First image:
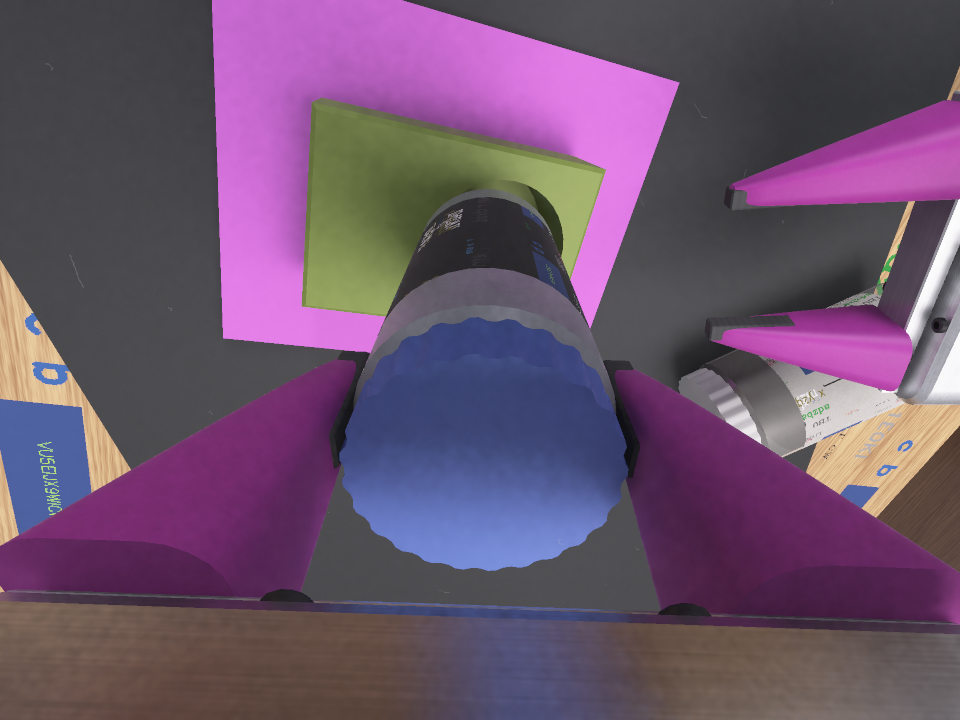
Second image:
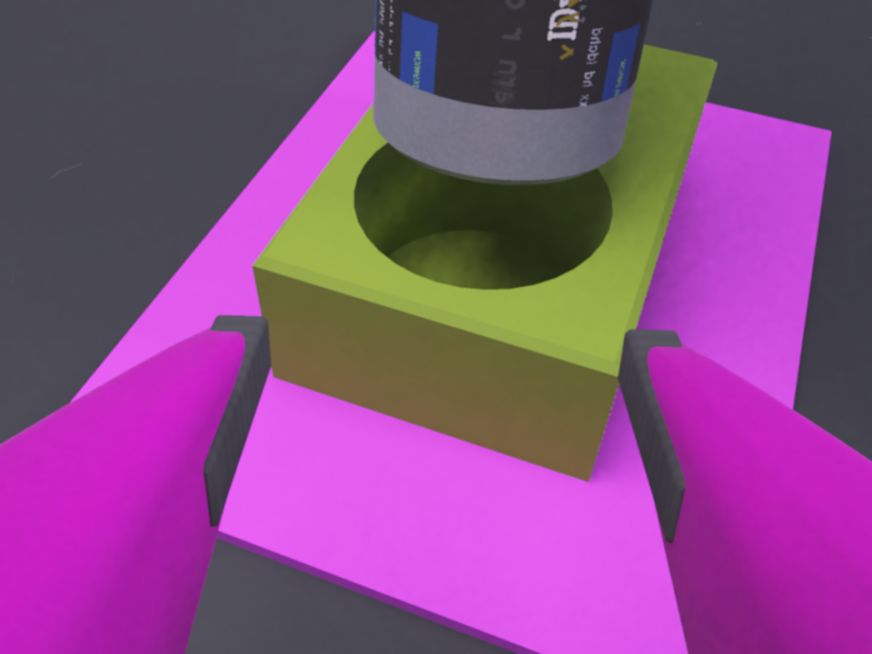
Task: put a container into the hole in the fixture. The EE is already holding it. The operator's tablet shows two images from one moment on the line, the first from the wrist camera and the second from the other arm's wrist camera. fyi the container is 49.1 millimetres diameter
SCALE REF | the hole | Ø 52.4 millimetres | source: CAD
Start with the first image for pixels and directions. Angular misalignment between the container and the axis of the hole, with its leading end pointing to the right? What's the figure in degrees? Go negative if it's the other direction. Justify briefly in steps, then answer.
Leading end at [486, 258]
50 mm back along its center line: [485, 316]
If it were straight, that would be at [522, 316]
The difference has a component of 36.0 px to the left
At about 3.55 px/mm, that's 36.0 / 3.55 = 10.1 mm
Its rear end leans asin(10.1 / 50) = 12° that way, so its leading end points to the right
So: 12
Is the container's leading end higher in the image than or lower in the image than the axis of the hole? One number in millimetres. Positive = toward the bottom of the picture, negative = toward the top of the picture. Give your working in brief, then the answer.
Leading end at [486, 258], hole at [498, 250]
Gap along the axis ≈ 11.3 mm
Pushed straight in, it lands at [480, 248]
Its miss has a component of 3.4 px toward the top of the picture
Scale that way ≈ 2.53 px/mm
Offset = 3.4 / 2.53 = 1.3 mm
So: -1.3
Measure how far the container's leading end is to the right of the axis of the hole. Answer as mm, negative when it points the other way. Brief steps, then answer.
Leading end at [486, 258], hole at [498, 250]
Gap along the axis ≈ 11.3 mm
Pushed straight in, it lands at [480, 248]
Its miss has a component of 17.8 px to the left
Scale that way ≈ 2.54 px/mm
Offset = 17.8 / 2.54 = 7.0 mm
So: -7.0
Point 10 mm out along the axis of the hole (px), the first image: [504, 259]
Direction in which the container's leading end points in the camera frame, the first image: [0.02, -0.50, 0.86]
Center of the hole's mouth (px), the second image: [483, 195]
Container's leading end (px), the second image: [497, 129]
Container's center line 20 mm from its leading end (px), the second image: [508, 28]
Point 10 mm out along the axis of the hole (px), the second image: [486, 156]
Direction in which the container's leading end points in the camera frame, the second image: [-0.06, 0.79, 0.61]
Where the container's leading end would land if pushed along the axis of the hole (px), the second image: [493, 174]
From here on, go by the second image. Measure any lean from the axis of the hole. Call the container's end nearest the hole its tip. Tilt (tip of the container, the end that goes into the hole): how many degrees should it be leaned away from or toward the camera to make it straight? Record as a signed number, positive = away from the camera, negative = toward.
12°
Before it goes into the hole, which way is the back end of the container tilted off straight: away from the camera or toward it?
The back end is tilted 12° away from the camera.
